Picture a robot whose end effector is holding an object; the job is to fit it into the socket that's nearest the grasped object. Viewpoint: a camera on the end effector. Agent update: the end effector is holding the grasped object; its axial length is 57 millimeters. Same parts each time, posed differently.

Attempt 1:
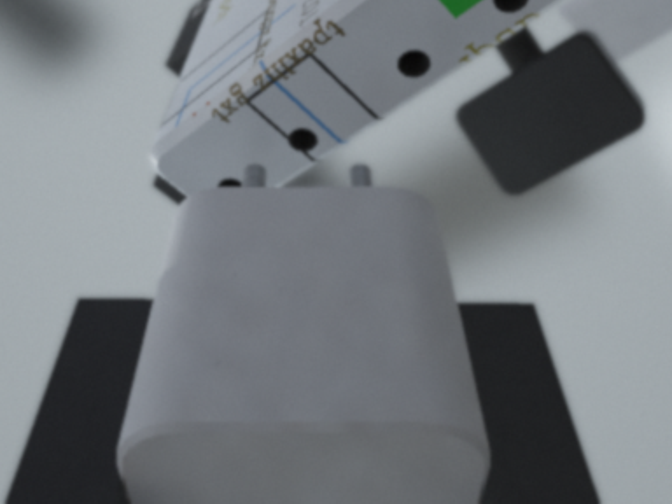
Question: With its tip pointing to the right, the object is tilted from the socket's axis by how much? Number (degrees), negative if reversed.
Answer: -4
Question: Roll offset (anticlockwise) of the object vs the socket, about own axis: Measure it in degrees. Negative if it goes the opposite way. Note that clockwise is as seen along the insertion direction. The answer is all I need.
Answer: -42
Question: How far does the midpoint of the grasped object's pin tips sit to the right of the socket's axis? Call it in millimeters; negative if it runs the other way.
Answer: 8
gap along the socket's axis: 4 mm

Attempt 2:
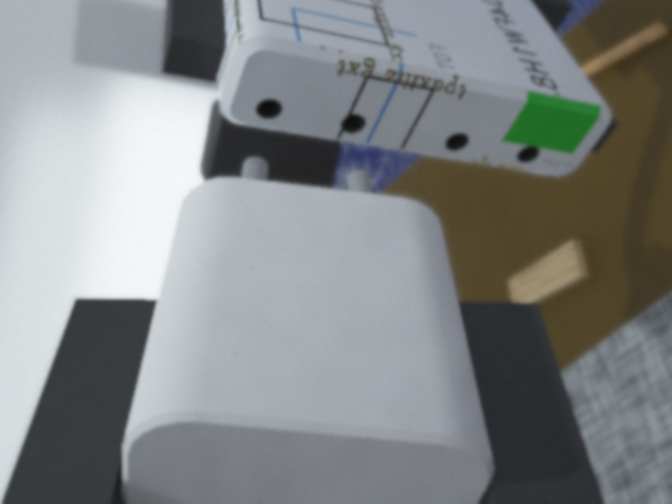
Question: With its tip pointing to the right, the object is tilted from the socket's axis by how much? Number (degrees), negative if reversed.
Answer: 7
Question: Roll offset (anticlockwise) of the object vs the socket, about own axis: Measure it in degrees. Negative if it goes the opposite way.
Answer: 10
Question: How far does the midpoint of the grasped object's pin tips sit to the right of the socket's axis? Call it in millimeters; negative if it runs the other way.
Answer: -3
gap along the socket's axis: 22 mm

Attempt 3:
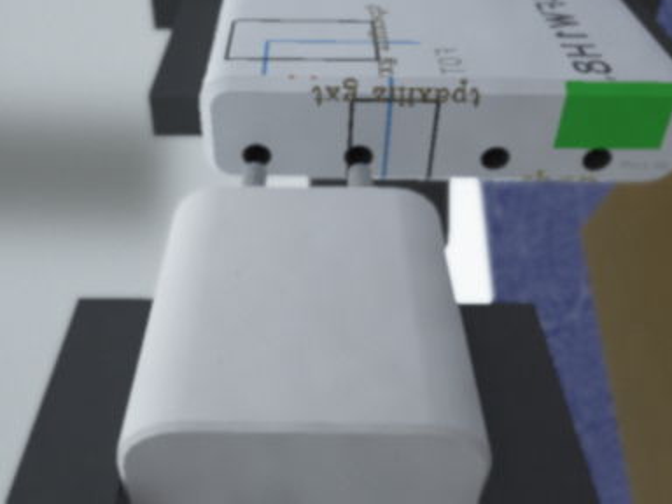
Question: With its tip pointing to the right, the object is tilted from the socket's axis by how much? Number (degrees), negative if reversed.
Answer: 0
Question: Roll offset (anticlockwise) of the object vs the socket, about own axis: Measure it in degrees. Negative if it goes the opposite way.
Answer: 0
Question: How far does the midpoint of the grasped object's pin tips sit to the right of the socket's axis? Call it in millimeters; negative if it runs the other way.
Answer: 0
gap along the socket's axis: 4 mm
